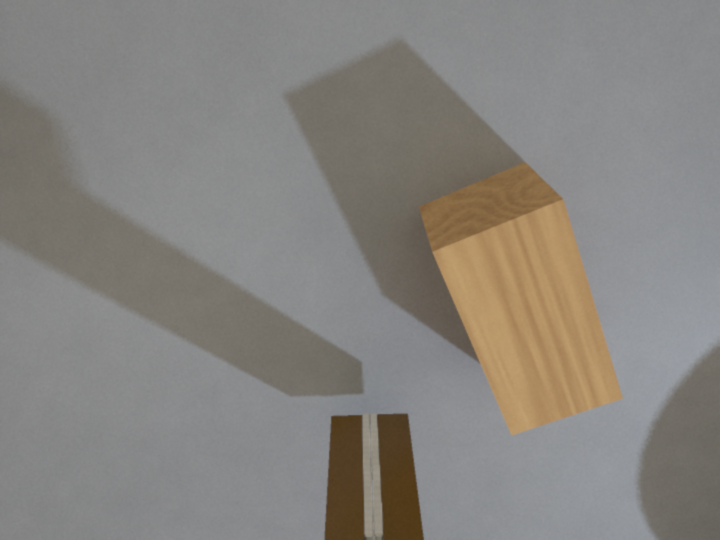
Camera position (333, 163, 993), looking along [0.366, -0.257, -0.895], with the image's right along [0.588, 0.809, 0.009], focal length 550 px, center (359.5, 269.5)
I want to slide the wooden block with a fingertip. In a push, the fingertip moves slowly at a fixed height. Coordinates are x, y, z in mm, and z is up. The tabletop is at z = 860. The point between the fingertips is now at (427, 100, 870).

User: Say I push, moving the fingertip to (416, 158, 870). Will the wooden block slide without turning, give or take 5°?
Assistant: No.

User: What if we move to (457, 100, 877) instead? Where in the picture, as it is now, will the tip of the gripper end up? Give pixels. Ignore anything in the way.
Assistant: (428, 504)

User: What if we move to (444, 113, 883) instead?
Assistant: (446, 479)

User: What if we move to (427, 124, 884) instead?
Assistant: (448, 422)
